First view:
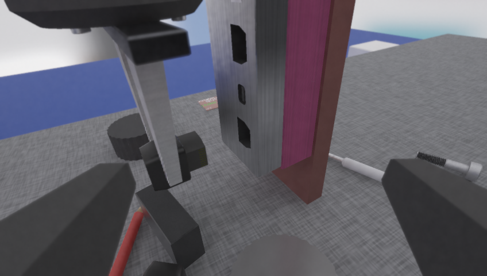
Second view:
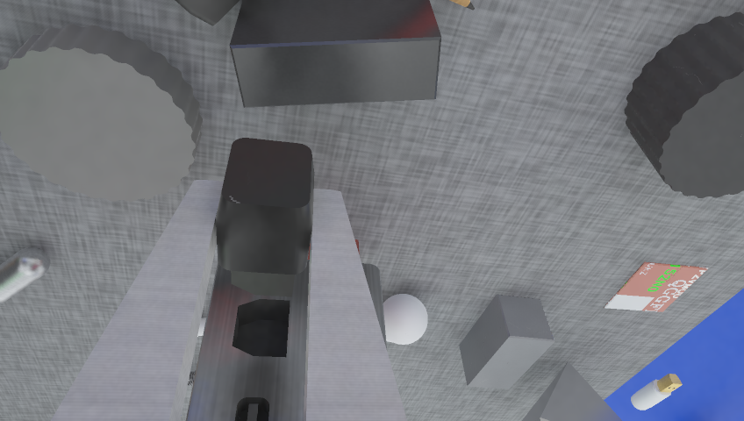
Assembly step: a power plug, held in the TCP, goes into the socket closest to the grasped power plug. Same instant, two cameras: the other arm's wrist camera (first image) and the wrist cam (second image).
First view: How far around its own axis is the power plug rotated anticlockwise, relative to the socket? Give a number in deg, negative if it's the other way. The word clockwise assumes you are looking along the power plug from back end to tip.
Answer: 0
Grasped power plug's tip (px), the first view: (202, 149)
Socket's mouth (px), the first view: (244, 134)
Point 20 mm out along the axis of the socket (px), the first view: (213, 145)
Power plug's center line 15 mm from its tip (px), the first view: (174, 159)
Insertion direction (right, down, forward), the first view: [0.86, -0.31, 0.41]
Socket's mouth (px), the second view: (262, 326)
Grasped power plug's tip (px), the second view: (264, 265)
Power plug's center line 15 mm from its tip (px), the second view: (266, 221)
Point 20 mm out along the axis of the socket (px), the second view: (263, 281)
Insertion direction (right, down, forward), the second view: [-0.17, 0.70, 0.69]
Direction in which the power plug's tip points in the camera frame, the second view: [-0.18, 0.70, 0.69]
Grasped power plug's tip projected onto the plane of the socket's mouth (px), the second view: (262, 327)
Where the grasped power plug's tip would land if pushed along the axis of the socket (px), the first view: (243, 133)
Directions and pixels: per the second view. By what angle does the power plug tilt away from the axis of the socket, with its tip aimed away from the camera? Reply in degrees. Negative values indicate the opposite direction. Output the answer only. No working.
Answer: 0
